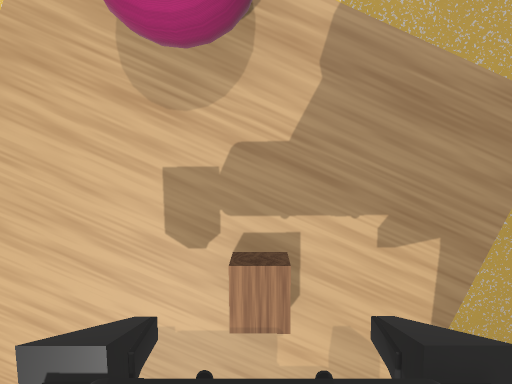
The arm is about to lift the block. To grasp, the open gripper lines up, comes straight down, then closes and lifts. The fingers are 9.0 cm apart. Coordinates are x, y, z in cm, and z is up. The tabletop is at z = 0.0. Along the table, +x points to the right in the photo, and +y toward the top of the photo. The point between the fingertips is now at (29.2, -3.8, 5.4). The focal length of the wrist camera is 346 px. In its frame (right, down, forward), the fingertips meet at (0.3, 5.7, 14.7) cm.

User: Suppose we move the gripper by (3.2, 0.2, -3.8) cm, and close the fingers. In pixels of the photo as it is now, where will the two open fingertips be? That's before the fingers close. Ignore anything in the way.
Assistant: (239, 289) and (409, 289)

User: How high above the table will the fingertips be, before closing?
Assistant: 1.6 cm

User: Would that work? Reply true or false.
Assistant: false
